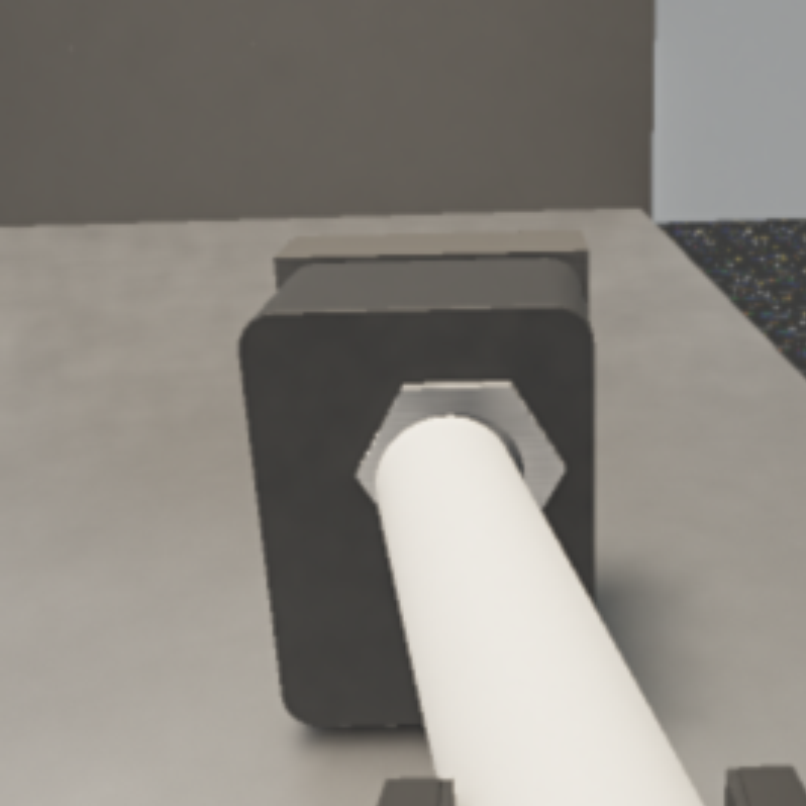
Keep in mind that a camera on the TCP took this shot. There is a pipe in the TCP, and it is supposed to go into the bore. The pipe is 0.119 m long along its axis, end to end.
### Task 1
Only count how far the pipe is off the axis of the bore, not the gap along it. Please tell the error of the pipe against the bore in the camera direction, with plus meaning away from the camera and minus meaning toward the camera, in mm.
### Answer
-5.7 mm
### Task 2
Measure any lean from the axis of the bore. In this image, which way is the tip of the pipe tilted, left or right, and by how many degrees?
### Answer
Left, 12 degrees
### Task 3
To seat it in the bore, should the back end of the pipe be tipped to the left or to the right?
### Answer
left
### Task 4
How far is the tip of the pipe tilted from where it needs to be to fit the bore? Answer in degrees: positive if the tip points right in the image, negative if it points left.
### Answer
-12°
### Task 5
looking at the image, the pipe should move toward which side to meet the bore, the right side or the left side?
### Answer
the right side
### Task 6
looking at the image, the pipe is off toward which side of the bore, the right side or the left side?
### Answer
the left side
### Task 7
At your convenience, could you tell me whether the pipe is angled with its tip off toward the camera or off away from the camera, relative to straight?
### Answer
Away
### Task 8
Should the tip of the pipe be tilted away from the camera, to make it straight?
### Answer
No
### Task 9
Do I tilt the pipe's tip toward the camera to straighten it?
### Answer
Yes.
